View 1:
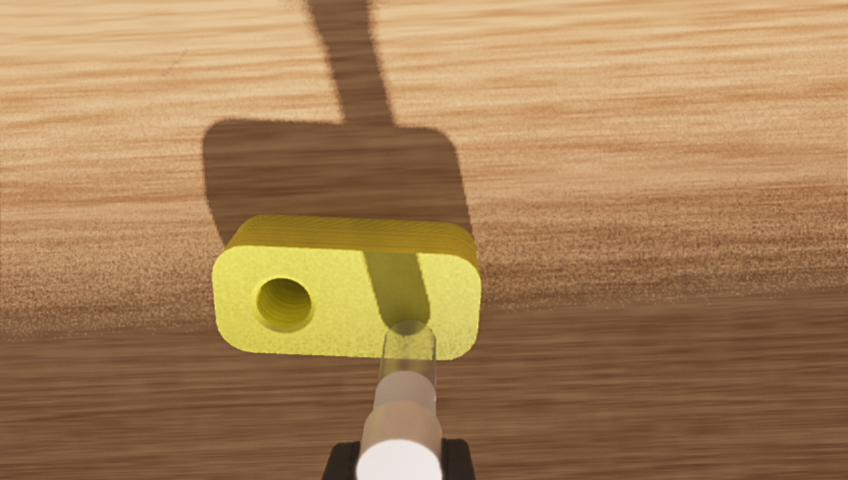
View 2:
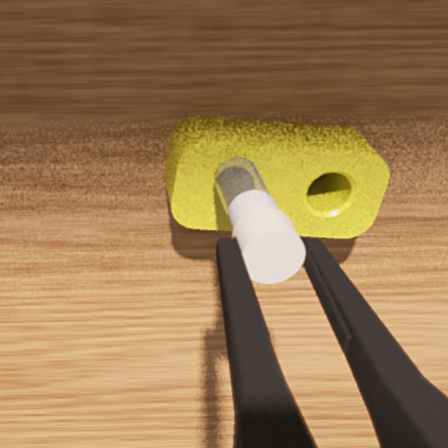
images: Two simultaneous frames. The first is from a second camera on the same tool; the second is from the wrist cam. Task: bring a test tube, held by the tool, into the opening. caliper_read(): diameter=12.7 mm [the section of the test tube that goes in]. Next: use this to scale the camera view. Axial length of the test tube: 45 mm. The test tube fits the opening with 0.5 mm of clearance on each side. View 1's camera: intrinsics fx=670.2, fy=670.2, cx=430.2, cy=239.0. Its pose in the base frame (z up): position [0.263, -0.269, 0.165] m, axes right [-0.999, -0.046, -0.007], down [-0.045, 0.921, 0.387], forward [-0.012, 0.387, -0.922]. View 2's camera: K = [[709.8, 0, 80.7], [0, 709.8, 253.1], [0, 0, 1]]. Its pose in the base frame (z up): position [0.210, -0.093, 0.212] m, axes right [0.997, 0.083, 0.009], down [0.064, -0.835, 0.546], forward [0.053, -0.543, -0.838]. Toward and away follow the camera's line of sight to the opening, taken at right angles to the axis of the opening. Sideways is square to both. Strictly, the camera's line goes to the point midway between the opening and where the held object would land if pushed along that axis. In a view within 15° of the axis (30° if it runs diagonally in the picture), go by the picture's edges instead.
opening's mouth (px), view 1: (282, 304)
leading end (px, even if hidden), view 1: (410, 340)
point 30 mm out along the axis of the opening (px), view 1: (251, 375)
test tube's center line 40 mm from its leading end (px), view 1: (400, 455)
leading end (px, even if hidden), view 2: (235, 175)
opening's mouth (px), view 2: (330, 194)
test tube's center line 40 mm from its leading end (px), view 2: (268, 247)
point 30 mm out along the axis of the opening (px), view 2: (363, 247)
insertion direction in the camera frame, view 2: [-0.01, -0.55, 0.84]
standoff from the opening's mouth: 4 mm
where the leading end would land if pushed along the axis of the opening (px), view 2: (232, 169)
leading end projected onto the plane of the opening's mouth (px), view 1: (410, 332)

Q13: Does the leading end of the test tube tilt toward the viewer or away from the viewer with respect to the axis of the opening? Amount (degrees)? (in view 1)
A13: toward, 1 degree

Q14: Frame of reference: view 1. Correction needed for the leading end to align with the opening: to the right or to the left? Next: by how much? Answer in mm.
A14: left, 32 mm

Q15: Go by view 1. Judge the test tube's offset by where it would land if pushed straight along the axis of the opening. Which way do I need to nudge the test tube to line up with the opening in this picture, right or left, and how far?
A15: Left, 32 mm
